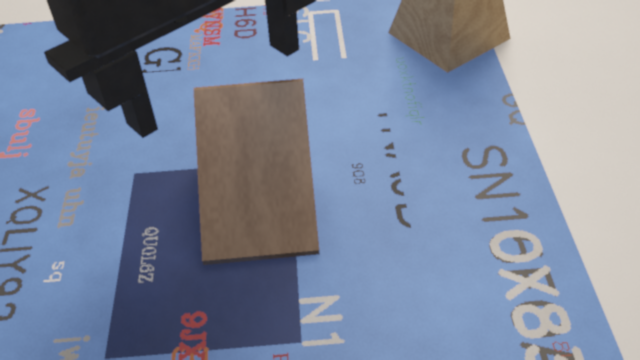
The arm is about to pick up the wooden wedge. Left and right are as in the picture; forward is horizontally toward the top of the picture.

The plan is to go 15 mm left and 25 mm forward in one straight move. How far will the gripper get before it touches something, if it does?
All the way
